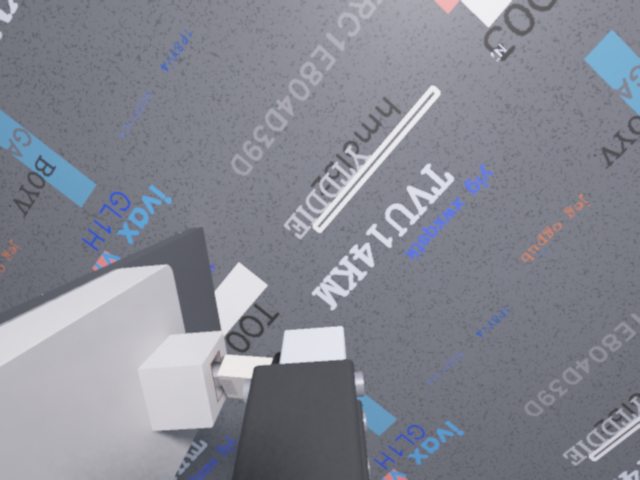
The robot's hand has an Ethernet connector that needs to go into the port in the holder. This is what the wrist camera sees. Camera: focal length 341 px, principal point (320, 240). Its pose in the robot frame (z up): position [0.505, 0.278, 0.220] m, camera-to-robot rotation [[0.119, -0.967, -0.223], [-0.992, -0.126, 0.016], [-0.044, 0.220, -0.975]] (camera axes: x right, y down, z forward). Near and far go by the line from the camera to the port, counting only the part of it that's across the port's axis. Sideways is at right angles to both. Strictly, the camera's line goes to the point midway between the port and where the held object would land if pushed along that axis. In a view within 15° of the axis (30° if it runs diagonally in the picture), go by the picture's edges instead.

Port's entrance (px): (218, 375)
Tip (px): (226, 376)
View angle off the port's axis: 69°
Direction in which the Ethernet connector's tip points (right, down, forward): [-0.98, -0.01, 0.18]
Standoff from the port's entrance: 2.1 mm
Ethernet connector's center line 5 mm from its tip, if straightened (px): (242, 375)
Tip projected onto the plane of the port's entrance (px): (219, 376)
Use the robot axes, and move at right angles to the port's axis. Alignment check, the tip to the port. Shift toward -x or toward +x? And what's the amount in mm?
0.5 mm +x
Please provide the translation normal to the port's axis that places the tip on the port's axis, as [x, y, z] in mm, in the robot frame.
[0.5, 0.1, 0.4]
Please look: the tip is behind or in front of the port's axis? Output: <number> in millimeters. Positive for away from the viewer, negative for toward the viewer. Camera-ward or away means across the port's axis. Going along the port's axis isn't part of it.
0.6
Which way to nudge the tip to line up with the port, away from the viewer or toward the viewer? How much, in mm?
0.6 mm toward
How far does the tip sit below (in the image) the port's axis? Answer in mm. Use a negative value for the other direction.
0.3
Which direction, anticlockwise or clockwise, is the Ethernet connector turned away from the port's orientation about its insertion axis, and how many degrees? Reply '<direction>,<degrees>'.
anticlockwise,24
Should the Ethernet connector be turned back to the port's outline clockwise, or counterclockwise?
clockwise
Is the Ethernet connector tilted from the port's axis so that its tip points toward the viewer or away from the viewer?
Away
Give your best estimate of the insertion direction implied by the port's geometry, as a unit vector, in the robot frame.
[-0.22, 0.98, 0.00]
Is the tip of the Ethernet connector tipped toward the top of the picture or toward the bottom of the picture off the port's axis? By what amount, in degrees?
8° up
